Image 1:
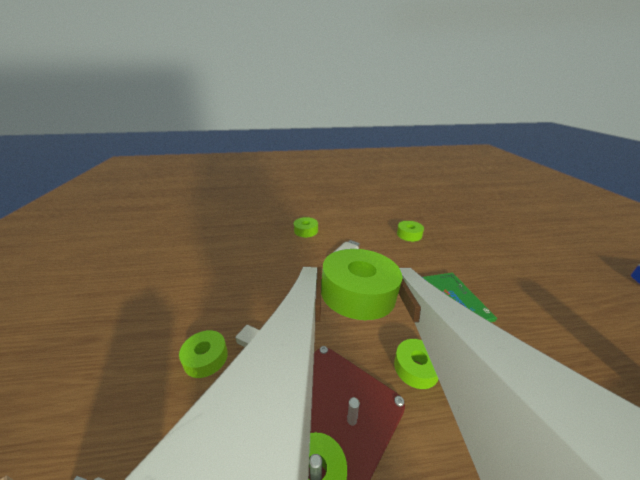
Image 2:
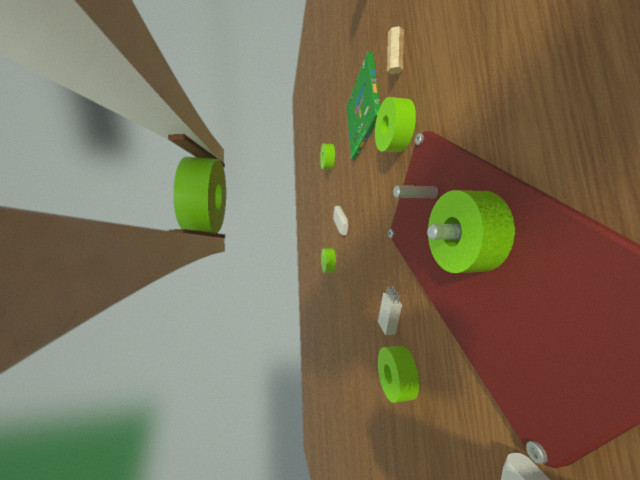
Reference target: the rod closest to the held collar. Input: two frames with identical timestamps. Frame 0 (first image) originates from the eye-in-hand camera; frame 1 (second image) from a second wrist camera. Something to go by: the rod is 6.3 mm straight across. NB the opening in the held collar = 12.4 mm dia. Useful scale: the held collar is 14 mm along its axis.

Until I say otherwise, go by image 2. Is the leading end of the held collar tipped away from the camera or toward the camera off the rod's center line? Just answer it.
Toward
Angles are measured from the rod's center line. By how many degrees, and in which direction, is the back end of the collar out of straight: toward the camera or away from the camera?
4°, away from the camera
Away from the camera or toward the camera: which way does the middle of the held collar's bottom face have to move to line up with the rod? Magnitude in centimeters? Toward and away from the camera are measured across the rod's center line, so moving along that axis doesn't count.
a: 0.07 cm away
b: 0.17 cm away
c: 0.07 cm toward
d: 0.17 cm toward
d
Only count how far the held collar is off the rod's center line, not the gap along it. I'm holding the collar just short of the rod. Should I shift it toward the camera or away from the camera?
I should shift it toward the camera.
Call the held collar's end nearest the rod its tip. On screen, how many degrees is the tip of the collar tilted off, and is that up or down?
3°, down
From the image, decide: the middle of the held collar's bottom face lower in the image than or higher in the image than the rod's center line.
Lower
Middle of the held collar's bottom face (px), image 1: (357, 293)
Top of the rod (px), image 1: (354, 402)
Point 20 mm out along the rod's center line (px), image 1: (356, 383)
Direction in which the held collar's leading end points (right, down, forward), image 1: [-0.07, 0.88, 0.48]
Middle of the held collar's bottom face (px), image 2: (218, 197)
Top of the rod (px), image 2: (395, 191)
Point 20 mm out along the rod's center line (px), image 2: (358, 190)
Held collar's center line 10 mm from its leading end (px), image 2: (196, 195)
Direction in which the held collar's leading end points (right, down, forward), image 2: [0.99, 0.06, 0.13]
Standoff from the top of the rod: 8.72 cm
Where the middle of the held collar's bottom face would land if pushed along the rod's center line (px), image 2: (393, 199)
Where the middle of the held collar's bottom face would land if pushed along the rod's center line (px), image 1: (347, 397)
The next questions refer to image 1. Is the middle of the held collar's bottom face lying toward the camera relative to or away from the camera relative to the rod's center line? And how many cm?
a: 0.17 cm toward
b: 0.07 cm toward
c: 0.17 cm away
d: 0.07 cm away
c
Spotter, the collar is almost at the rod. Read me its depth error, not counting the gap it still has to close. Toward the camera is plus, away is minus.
-1.7 mm
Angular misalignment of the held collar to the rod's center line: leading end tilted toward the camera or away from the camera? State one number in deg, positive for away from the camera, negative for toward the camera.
-4
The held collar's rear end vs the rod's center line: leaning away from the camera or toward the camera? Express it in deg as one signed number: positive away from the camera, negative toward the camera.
4
